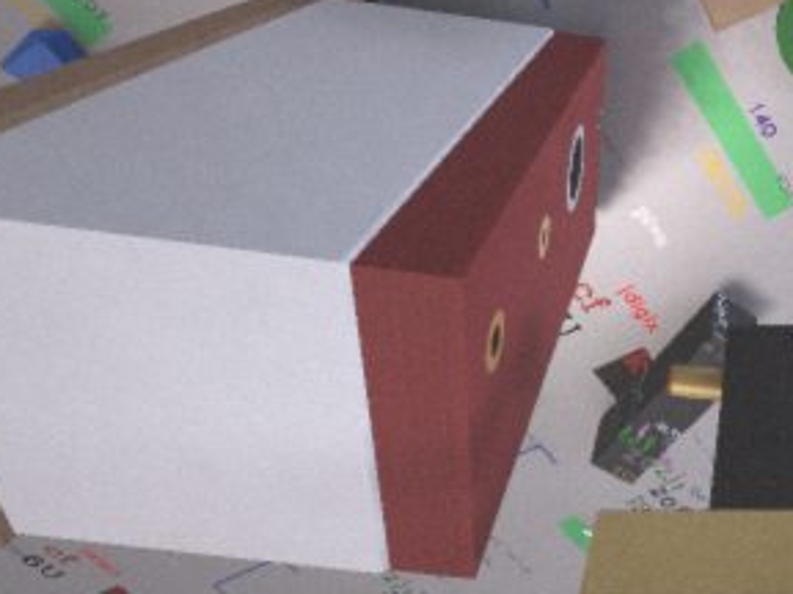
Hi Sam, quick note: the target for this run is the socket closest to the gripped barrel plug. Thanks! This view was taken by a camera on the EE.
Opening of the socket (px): (495, 341)
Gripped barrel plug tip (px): (668, 378)
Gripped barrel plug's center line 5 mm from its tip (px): (695, 382)
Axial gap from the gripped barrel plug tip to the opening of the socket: 30.2 mm
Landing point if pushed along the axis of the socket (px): (500, 358)
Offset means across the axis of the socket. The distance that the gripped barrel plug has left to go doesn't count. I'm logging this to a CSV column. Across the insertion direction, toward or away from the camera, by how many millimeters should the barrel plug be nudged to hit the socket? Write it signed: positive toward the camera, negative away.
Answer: 6.4
